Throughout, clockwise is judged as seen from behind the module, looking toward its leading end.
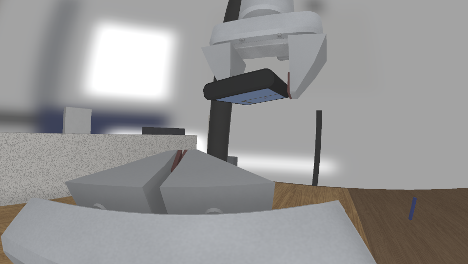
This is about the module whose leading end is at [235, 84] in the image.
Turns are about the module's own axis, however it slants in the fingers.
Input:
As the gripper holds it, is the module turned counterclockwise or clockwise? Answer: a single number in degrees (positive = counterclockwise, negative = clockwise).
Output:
-10
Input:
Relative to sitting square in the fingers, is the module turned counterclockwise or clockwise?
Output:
clockwise
